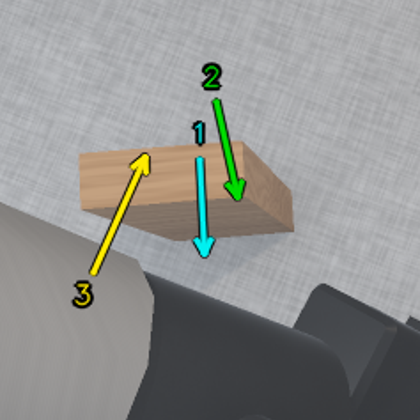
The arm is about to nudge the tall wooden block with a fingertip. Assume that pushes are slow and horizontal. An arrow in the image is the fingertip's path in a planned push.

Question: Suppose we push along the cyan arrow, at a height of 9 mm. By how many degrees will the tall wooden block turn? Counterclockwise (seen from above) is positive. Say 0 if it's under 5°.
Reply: 52
